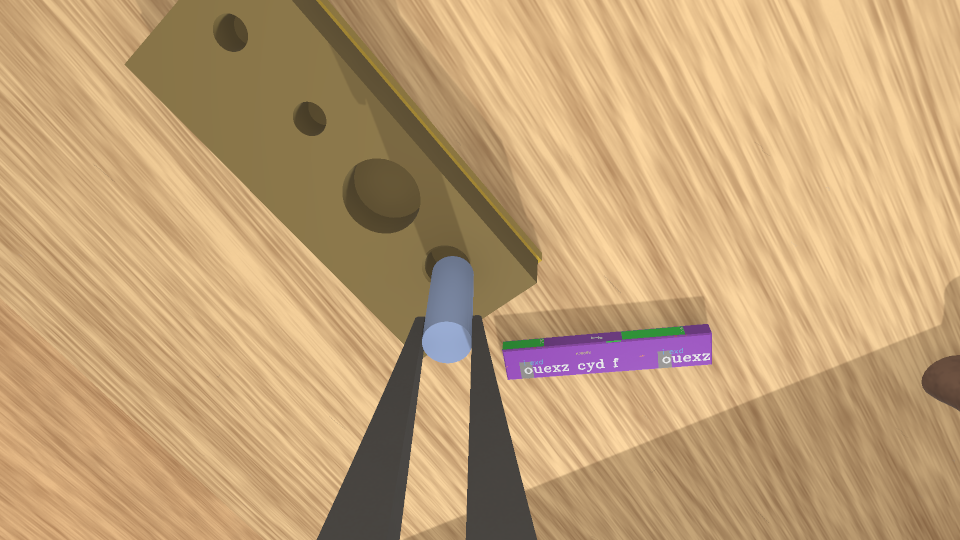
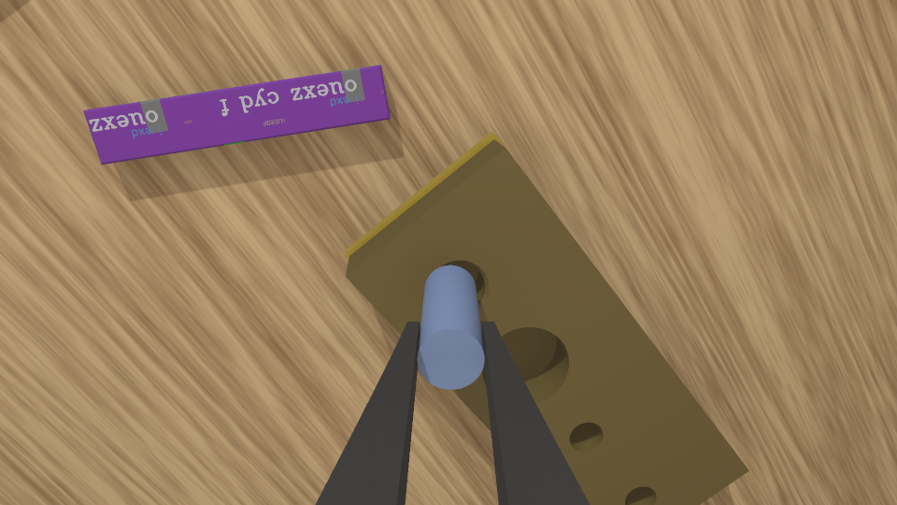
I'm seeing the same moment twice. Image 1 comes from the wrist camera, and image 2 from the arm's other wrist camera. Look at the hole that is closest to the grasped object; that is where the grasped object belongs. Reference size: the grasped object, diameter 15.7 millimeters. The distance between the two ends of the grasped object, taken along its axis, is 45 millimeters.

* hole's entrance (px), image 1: (446, 268)
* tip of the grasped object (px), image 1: (452, 274)
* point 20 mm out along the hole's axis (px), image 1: (437, 293)
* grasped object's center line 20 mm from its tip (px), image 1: (450, 301)
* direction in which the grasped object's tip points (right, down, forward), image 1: [0.00, -0.46, 0.89]
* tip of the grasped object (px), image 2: (450, 289)
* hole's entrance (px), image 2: (458, 289)
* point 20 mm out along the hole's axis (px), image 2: (467, 315)
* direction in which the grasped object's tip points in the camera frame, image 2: [0.00, -0.30, 0.95]
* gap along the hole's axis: 0.30 cm
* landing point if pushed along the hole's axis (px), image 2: (449, 286)
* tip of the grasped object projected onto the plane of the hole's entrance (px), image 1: (454, 271)
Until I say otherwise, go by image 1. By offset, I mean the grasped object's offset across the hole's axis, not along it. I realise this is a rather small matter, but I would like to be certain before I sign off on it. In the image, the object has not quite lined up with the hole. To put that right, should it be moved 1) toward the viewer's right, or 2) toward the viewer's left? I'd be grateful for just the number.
2
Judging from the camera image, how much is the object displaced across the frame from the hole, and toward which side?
3.1 mm toward the right
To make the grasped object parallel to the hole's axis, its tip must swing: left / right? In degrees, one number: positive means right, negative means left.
5.6
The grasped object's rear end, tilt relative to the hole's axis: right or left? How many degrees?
5.6 degrees right
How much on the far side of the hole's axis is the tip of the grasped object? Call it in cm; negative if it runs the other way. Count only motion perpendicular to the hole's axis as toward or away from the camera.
0.03
